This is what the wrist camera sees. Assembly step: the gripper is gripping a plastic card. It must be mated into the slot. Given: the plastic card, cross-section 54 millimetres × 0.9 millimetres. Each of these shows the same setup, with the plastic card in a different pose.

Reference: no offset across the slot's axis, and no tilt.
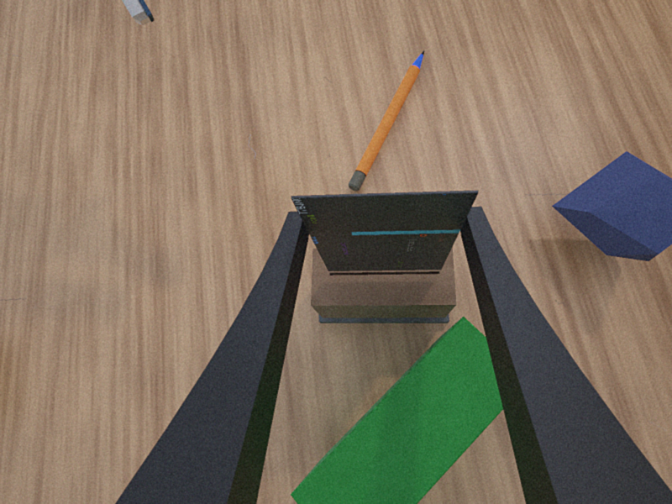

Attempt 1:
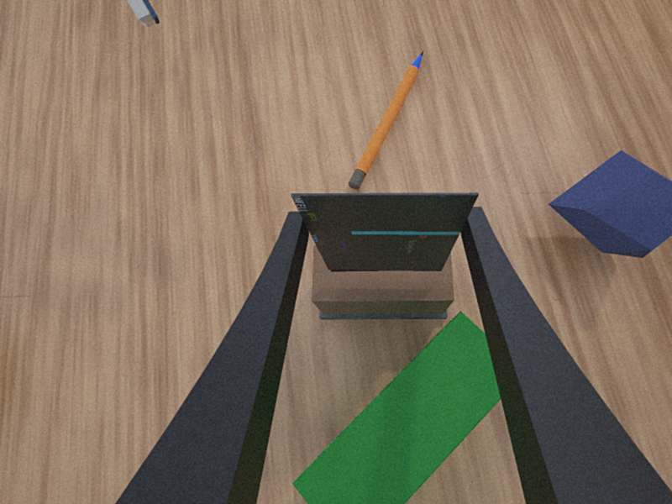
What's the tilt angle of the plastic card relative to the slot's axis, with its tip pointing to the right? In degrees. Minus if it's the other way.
0

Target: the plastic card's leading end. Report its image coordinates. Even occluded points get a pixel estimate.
(384, 269)

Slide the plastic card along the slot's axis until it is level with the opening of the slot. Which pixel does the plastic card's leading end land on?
(384, 275)

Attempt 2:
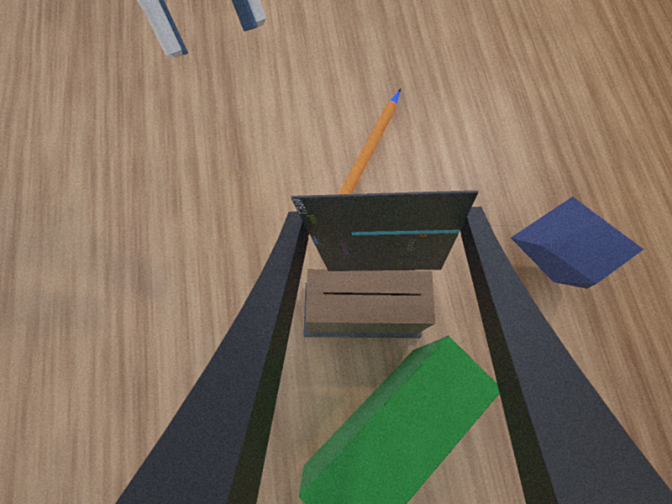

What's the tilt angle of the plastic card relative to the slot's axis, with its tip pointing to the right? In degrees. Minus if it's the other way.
9

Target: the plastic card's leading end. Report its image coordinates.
(384, 269)

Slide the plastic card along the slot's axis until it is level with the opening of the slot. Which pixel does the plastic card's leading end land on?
(375, 285)

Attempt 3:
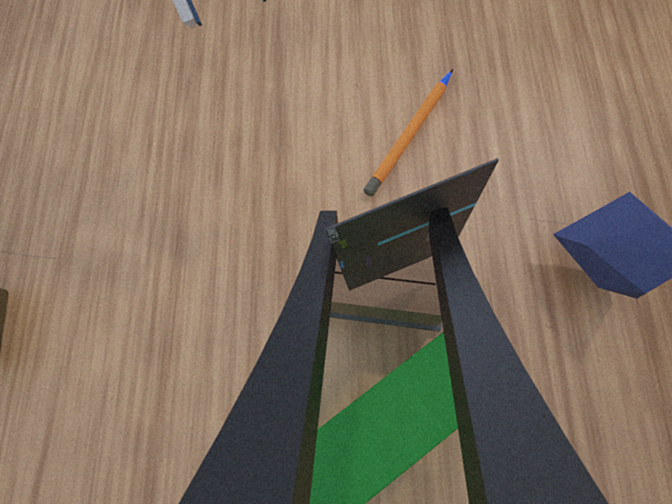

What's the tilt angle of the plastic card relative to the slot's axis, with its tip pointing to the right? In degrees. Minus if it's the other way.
0

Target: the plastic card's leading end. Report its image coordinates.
(400, 268)

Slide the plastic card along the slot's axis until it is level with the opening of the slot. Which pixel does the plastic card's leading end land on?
(399, 279)

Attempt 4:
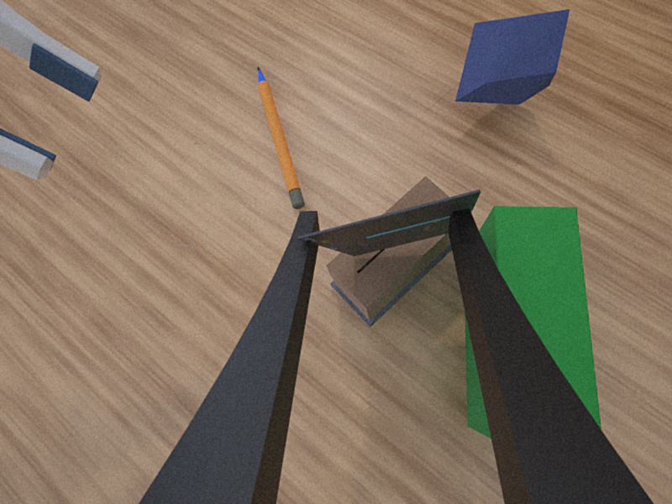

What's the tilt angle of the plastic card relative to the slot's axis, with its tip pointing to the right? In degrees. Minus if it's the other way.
6

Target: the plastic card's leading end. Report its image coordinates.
(407, 242)

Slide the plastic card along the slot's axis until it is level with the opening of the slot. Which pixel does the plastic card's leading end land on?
(407, 246)

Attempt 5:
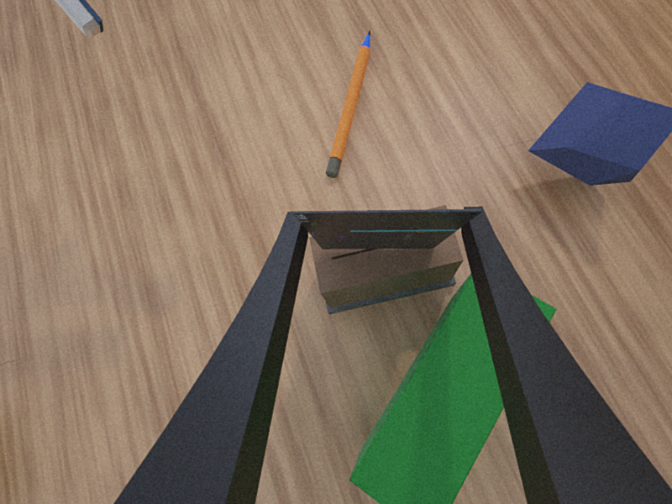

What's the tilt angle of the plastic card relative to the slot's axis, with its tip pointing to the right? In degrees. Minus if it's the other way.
-3

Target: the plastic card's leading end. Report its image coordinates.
(377, 248)

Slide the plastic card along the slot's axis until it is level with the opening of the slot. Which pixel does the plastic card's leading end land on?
(377, 248)

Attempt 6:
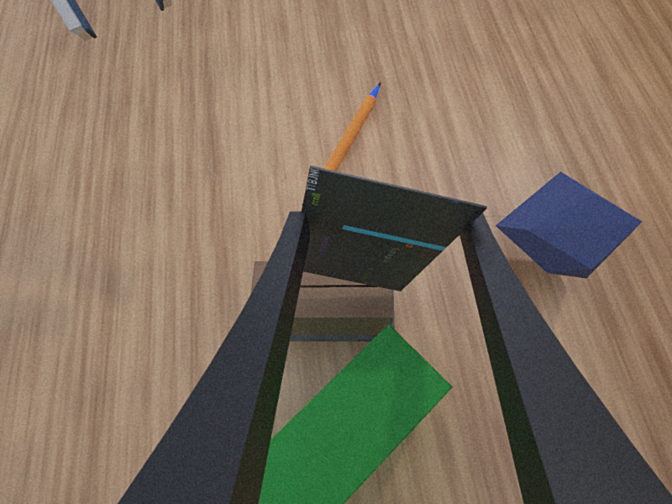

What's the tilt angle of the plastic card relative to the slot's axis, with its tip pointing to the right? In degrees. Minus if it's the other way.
-14

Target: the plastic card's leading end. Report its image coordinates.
(346, 279)

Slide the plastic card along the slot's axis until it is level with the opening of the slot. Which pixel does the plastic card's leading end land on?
(347, 285)

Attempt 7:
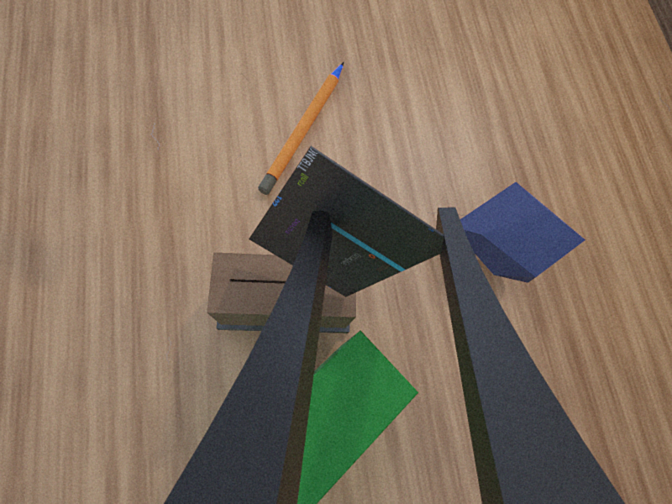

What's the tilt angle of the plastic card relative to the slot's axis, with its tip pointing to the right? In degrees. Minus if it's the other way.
-17

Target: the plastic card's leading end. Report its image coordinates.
(298, 268)

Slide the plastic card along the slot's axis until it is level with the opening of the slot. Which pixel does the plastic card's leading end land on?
(298, 272)
